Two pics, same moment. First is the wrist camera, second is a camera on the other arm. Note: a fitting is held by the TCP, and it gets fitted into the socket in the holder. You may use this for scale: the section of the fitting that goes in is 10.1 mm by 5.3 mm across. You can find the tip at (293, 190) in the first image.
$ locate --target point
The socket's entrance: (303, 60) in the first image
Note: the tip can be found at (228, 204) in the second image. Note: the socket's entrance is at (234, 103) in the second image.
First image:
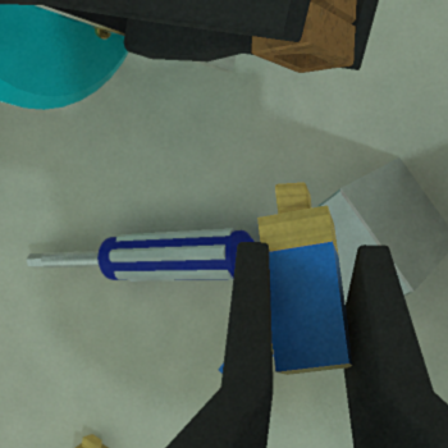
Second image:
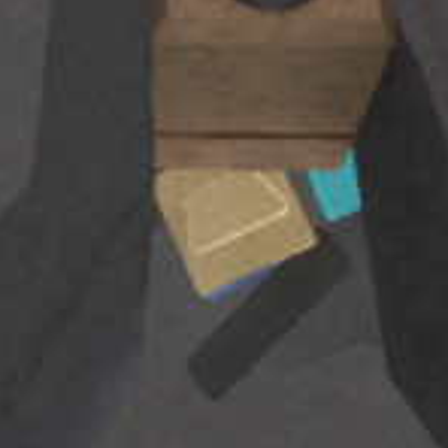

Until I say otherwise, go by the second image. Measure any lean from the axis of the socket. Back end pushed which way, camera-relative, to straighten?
Toward the camera.

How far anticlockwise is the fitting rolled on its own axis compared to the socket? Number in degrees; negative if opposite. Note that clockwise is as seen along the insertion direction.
-23

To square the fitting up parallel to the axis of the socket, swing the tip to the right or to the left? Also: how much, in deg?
Right, 4 degrees
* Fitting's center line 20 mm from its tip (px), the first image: (307, 300)
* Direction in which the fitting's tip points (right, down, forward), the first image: [-0.10, -0.98, 0.16]
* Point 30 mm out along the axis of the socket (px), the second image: (203, 229)
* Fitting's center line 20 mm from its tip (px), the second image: (235, 220)
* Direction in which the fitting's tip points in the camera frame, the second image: [-0.15, -0.26, -0.95]
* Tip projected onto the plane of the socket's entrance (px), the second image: (255, 104)
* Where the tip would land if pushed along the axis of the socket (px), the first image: (298, 58)

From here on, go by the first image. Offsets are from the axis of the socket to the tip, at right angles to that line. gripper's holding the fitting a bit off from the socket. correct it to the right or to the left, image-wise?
to the right

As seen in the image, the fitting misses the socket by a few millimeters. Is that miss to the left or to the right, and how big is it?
To the left, 1.0 mm
